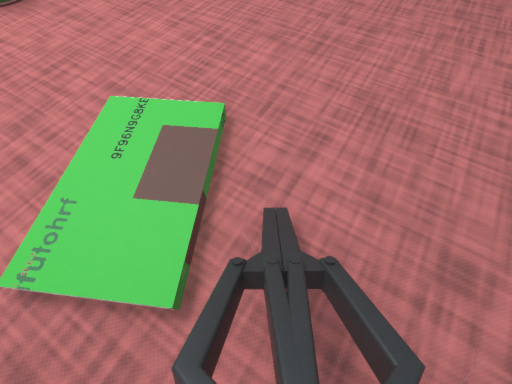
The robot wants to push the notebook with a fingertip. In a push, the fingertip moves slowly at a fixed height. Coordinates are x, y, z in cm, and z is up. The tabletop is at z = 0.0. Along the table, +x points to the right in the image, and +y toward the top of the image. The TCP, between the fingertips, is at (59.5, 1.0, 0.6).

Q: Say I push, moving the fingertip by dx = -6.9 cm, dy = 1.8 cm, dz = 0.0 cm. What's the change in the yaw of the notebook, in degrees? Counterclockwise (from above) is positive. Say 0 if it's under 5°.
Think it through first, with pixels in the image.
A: The push goes from (275, 214) to (174, 192).
In the image, it goes mostly left.
The center of mass is at (137, 180).
The push's line passes through the center of mass.
Pushing left, through the center of mass, slides it with almost no turn.
Answer: 0

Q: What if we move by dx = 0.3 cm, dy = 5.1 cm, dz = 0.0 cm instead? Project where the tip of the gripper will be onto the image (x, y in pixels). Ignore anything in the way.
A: (275, 152)

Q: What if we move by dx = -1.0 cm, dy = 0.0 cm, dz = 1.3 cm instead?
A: (259, 206)

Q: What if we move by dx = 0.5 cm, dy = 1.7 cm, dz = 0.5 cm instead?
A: (282, 187)
